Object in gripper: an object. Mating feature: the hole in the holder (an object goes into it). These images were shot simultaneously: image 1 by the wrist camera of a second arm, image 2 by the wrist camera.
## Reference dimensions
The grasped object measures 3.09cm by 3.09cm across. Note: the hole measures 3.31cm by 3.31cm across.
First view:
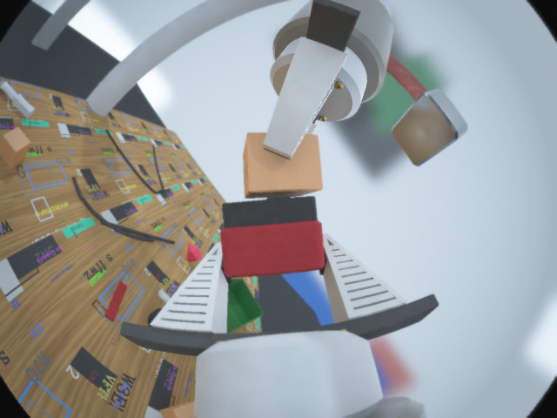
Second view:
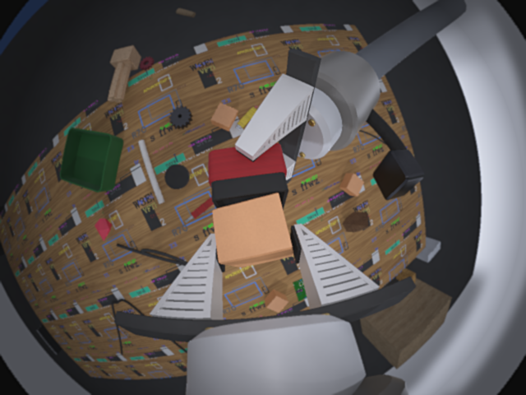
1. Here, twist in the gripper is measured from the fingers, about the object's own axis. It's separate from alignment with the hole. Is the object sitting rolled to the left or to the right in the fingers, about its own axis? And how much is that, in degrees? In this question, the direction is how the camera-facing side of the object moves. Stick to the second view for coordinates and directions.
11° left

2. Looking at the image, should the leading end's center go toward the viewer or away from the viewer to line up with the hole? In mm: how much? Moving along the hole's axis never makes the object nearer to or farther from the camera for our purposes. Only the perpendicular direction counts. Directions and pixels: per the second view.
5 mm away

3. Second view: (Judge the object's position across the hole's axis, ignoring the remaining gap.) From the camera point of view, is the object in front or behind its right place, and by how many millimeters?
In front, 5 mm

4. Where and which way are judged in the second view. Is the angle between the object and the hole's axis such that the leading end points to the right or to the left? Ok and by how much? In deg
3° left

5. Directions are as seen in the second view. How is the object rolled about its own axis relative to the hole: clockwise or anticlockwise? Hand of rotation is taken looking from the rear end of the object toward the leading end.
anticlockwise

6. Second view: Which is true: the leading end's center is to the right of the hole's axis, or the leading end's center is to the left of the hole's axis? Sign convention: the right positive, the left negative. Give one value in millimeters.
0

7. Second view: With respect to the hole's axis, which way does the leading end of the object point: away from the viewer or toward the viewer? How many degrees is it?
1° away
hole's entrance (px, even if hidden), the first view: (268, 203)
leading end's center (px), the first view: (279, 194)
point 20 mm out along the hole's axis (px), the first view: (265, 162)
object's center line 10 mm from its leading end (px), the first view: (277, 174)
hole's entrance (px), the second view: (252, 208)
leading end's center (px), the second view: (252, 212)
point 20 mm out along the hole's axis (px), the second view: (257, 244)
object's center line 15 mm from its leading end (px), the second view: (257, 240)
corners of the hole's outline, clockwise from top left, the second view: (215, 200), (285, 191), (279, 214), (227, 221)
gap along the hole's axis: 4 mm
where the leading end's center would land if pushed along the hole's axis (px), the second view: (251, 205)
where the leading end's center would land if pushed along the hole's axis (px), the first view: (279, 202)

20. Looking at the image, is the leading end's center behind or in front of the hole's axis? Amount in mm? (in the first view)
0 mm
